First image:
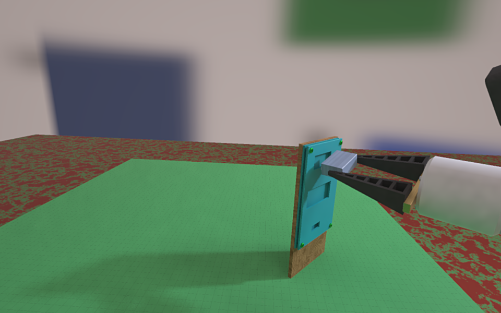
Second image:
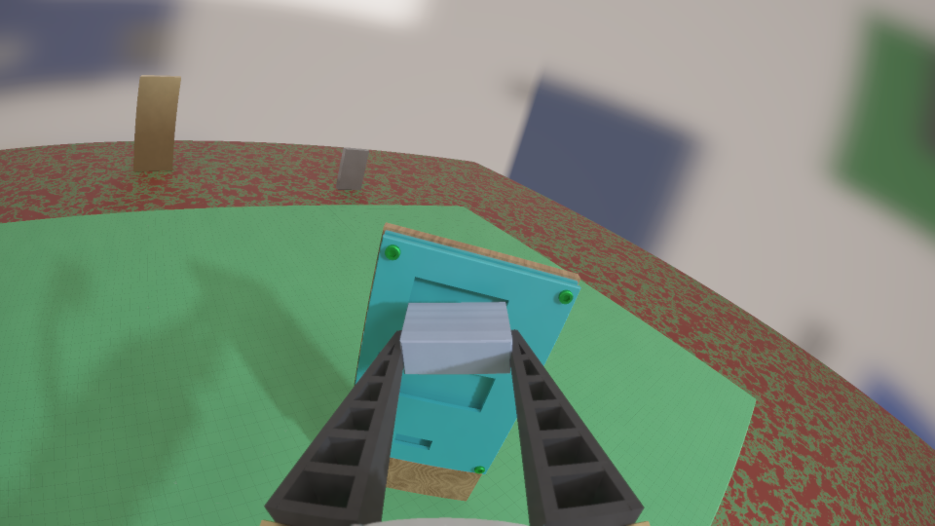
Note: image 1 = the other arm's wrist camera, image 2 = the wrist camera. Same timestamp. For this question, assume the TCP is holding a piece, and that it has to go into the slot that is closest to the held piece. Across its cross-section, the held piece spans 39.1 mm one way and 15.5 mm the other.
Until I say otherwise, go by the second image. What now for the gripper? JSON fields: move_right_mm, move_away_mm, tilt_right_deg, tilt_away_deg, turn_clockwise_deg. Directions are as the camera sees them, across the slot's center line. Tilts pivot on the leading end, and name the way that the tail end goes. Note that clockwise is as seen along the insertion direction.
{"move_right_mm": -0.2, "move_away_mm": -0.6, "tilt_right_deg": 0, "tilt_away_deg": 0, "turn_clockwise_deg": 17}
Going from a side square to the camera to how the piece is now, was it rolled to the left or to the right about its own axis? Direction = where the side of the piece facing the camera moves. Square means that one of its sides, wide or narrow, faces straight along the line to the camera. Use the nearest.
left
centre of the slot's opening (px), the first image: (322, 160)
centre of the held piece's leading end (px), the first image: (329, 161)
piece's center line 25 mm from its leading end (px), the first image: (348, 166)
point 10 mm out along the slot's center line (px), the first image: (330, 161)
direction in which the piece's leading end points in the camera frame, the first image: [-0.72, -0.20, 0.66]
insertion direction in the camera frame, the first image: [-0.72, -0.20, 0.66]
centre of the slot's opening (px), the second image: (457, 306)
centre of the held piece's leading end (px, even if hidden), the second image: (457, 318)
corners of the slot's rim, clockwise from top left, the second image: (415, 276), (509, 300), (496, 333), (406, 311)
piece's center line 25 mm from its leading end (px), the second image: (456, 355)
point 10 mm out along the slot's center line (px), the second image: (456, 318)
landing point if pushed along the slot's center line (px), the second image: (457, 307)
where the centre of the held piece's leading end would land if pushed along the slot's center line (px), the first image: (323, 160)
